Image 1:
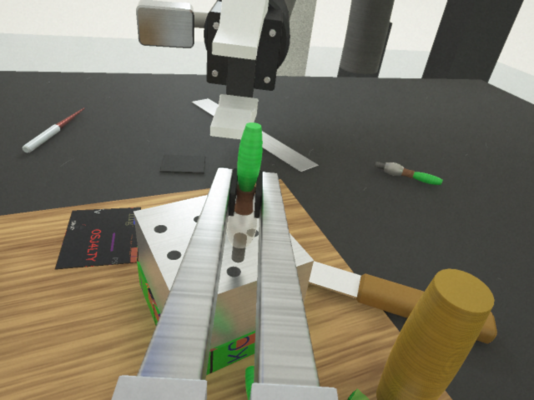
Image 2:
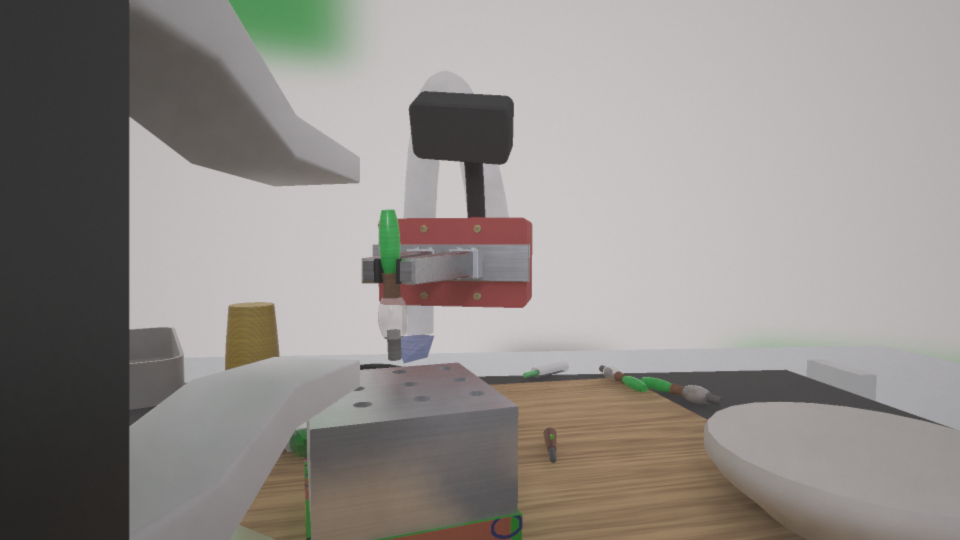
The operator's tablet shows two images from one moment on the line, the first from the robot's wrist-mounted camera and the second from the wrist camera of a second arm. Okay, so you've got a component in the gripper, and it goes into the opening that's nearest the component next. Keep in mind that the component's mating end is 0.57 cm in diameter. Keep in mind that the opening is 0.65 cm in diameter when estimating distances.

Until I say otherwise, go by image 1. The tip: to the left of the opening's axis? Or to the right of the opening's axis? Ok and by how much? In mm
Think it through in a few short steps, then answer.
Tip at [237, 258], opening at [233, 271]
Gap along the axis ≈ 5.9 mm
Pushed straight in, it lands at [237, 268]
Its miss has a component of 3.0 px right
Scale that way ≈ 2.22 px/mm
Offset = 3.0 / 2.22 = 1.4 mm
=> Right, 1.4 mm
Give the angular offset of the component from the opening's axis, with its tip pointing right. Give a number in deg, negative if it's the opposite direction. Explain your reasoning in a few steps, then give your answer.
Tip at [237, 258]
50 mm back along its center line: [249, 158]
If it were straight, that would be at [245, 160]
The difference has a component of 3.9 px right
At about 2.69 px/mm, that's 3.9 / 2.69 = 1.4 mm
Its rear end leans asin(1.4 / 50) = 2° that way, so its tip points left
=> -2
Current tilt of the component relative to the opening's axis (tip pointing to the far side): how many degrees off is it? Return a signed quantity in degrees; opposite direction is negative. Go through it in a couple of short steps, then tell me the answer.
Tip at [237, 258]
50 mm back along its center line: [249, 158]
If it were straight, that would be at [245, 160]
The difference has a component of 2.2 px to the far side
At about 1.3 px/mm, that's 2.2 / 1.3 = 1.7 mm
Its rear end leans asin(1.7 / 50) = 2° that way, so its tip points to the near side
=> -2
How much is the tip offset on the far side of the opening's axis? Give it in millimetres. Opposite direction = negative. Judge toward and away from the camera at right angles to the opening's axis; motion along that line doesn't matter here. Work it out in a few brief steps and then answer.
Image 1: tip at [237, 258], opening at [233, 271]
Image 2: tip at [394, 359], opening at [399, 371]
Let g be the gap along the axis, d the offset away from image 1's camera, and s the offset to the right in image 1
s ≈ 1.4 mm
In image 1 it looks 5.8 mm out along the axis: 0.7 g + 0.72 d = 5.8
In image 2 it looks 5.3 mm out along the axis: 0.97 g - 0.23 d + 0.08 s = 5.3
Solving: g = 5.9 mm, d = 2.3 mm
=> 2.3
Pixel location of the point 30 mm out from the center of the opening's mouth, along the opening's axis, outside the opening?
[237, 218]
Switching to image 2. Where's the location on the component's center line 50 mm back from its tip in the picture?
[389, 241]
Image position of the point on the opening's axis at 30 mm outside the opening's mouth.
[399, 302]
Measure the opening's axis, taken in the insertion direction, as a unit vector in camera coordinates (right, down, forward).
[0.00, 1.00, 0.05]
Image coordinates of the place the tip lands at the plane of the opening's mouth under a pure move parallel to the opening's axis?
[395, 373]
